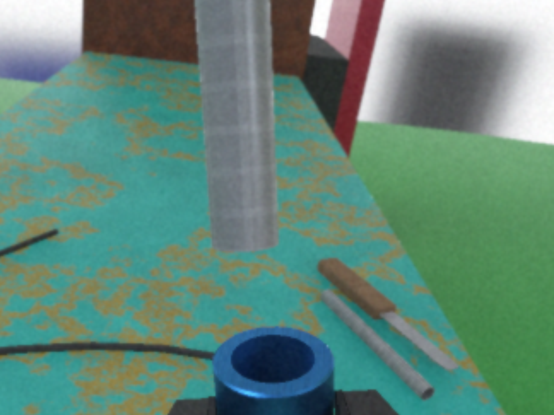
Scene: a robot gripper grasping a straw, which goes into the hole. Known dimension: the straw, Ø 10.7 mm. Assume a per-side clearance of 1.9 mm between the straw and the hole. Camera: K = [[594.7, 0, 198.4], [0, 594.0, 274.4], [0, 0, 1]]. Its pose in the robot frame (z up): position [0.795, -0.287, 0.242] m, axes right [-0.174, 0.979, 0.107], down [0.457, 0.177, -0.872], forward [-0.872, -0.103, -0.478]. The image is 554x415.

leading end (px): (245, 244)
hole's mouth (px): (272, 357)
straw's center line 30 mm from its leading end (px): (234, 44)
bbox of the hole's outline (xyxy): [230, 334, 314, 383]
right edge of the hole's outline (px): (314, 356)
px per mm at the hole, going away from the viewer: 3.3
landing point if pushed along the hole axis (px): (251, 355)

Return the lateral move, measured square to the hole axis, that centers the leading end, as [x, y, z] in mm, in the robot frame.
[0.5, 3.6, 0.7]

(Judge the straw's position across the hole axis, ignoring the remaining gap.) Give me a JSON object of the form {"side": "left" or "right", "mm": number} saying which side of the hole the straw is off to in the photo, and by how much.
{"side": "left", "mm": 3.6}

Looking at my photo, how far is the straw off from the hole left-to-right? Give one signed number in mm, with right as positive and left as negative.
-3.6 mm

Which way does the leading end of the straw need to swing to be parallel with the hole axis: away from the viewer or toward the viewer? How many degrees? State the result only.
away, 12.2°

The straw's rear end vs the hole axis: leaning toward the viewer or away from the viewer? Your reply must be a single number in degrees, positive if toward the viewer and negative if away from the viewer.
-12.2

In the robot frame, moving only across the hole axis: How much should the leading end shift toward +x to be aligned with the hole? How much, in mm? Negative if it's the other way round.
+0.5

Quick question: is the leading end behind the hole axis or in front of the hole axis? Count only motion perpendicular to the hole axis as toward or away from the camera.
behind

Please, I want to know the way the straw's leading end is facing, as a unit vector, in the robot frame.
[0.21, 0.21, -0.95]
